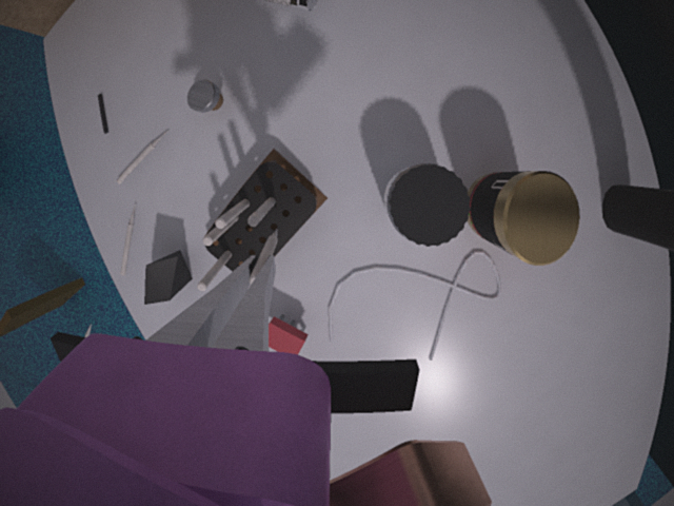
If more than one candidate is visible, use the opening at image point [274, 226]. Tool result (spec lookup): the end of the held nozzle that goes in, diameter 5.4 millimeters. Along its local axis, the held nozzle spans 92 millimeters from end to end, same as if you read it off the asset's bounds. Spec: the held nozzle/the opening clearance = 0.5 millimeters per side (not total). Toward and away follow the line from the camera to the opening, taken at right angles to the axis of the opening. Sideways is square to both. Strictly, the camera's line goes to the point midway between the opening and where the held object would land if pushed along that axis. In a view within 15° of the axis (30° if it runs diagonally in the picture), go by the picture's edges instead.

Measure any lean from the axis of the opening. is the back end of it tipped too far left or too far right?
right
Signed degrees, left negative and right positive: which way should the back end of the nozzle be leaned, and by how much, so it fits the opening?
-2°
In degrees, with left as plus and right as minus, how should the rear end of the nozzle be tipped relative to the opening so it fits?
+2°
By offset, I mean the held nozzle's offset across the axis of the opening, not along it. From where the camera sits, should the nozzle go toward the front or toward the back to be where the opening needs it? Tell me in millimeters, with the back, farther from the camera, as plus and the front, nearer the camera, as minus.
+6.6 mm
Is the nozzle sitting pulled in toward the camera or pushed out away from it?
Pulled in toward the camera, 6.6 mm.
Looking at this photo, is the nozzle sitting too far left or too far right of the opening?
It's sitting too far right.
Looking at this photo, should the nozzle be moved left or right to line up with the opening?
It should be moved left.
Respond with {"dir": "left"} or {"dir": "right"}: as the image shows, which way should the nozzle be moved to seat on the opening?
{"dir": "left"}
